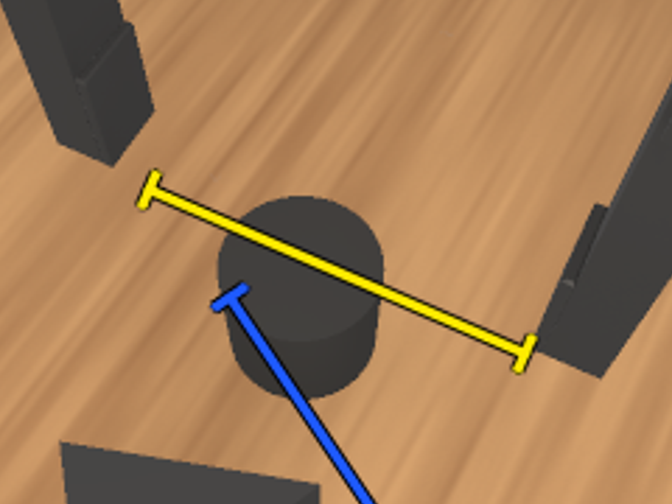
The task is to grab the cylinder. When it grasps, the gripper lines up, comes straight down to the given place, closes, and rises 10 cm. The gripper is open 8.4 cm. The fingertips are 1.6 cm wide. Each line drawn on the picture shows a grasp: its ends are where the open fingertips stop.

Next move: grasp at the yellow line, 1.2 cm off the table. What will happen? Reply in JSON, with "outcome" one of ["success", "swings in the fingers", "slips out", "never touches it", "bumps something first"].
{"outcome": "success"}
